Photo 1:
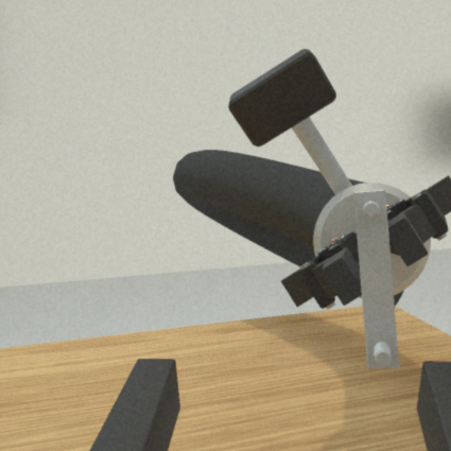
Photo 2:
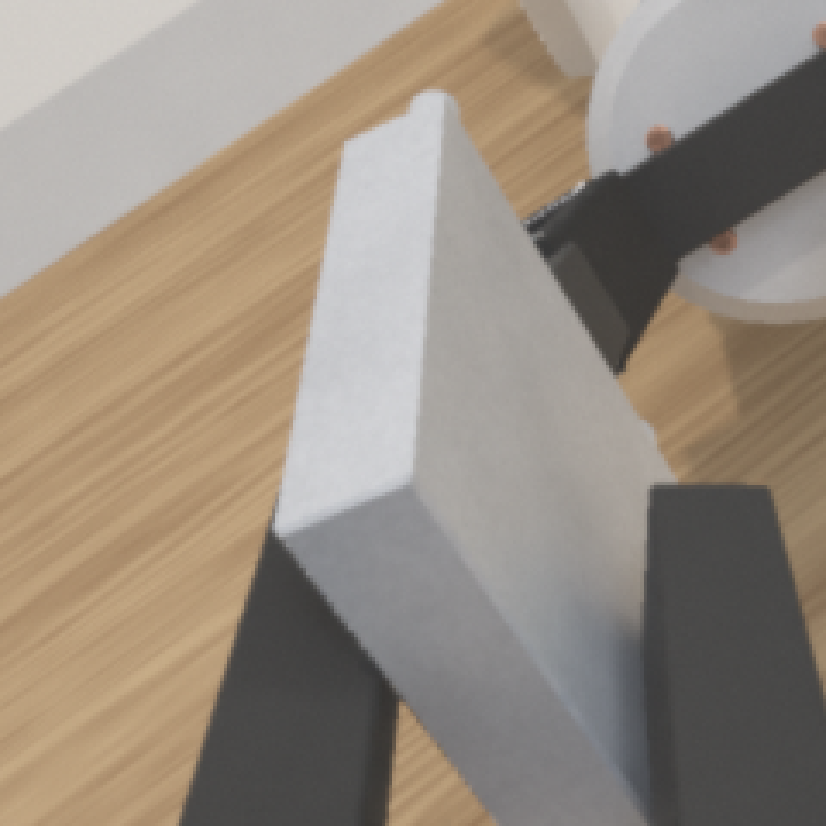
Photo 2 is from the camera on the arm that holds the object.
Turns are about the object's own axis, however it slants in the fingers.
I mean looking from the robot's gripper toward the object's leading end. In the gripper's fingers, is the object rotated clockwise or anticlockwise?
anticlockwise
